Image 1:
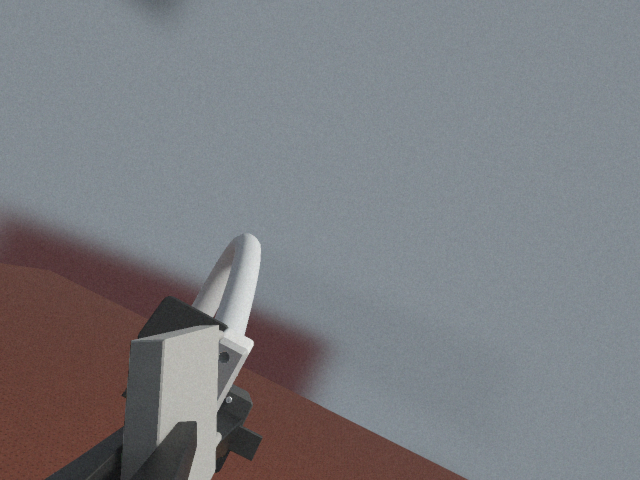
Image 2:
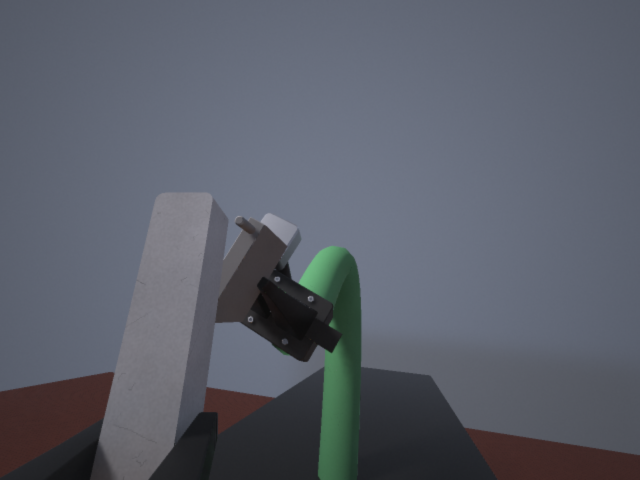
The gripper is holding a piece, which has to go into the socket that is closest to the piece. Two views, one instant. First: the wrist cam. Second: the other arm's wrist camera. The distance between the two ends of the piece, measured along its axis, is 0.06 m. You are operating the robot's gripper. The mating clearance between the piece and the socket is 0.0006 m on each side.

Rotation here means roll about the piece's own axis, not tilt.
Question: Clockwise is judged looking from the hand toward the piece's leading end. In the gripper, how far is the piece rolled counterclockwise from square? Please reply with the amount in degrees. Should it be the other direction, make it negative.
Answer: 0
